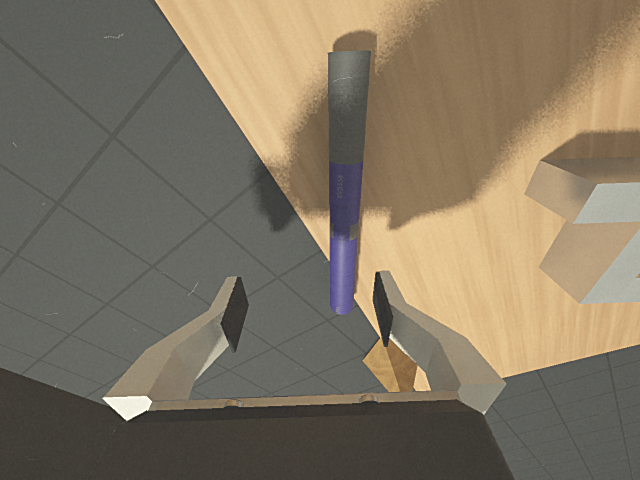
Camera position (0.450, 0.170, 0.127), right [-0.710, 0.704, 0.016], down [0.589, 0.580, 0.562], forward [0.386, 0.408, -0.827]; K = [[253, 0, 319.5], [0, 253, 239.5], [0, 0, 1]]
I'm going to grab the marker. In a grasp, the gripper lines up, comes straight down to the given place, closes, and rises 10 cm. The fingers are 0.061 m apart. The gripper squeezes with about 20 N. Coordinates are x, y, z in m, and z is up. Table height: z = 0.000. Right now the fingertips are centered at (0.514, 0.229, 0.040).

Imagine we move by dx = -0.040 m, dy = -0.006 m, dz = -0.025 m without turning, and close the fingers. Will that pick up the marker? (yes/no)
no

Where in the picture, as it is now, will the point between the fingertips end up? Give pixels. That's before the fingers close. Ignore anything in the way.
(357, 202)

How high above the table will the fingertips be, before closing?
0.015 m

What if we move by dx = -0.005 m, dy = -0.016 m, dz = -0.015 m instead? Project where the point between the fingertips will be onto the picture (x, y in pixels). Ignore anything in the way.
(293, 246)

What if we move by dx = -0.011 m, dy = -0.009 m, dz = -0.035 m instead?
(312, 224)

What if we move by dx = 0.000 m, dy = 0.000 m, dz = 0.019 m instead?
(308, 322)

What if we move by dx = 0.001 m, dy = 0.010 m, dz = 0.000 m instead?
(322, 300)

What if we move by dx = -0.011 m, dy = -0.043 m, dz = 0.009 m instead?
(244, 231)

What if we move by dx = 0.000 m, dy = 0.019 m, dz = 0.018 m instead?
(339, 338)
